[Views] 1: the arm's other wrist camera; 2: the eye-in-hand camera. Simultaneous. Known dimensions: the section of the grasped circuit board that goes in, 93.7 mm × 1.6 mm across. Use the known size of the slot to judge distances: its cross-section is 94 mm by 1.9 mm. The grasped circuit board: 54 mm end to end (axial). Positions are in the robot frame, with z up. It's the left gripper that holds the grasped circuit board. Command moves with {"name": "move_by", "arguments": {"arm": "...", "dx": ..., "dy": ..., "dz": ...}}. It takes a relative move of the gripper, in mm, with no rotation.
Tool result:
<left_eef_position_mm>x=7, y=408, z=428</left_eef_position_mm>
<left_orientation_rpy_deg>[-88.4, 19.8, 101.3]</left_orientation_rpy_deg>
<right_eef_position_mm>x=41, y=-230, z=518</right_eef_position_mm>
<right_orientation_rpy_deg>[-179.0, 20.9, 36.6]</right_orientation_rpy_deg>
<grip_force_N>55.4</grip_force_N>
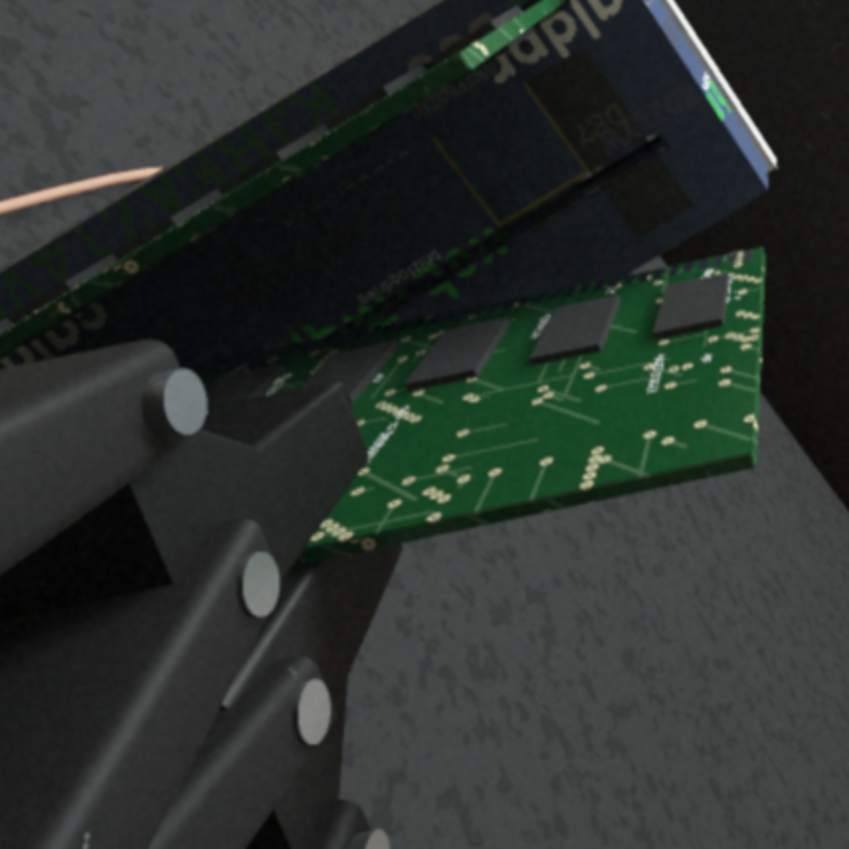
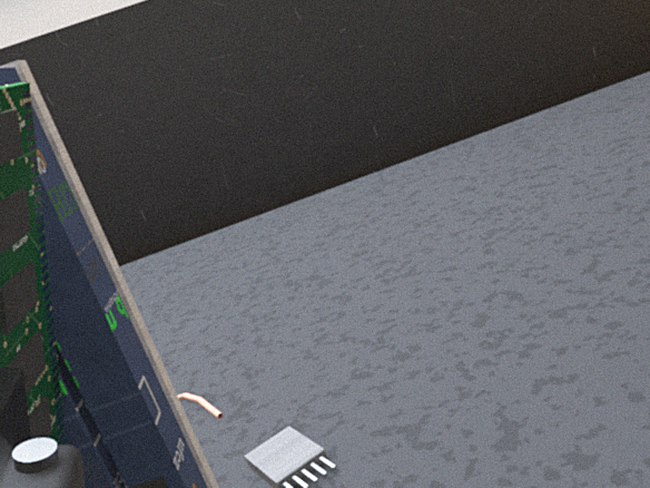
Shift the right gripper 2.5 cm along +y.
{"name": "move_by", "arguments": {"arm": "right", "dx": 0, "dy": 25, "dz": 0}}
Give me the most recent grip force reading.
55.4 N
